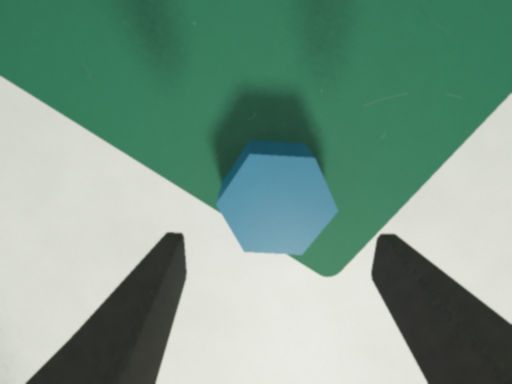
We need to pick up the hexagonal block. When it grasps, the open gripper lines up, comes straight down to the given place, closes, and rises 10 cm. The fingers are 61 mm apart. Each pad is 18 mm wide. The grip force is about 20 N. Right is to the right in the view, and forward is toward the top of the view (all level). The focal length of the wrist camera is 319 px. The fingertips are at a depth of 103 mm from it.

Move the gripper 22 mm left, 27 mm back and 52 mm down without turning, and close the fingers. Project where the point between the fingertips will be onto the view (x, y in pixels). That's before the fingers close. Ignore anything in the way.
(225, 245)

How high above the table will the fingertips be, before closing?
13 mm

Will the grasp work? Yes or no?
No

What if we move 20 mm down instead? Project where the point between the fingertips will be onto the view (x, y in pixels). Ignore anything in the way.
(275, 226)

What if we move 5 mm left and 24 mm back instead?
(265, 312)

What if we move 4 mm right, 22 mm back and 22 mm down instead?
(283, 271)
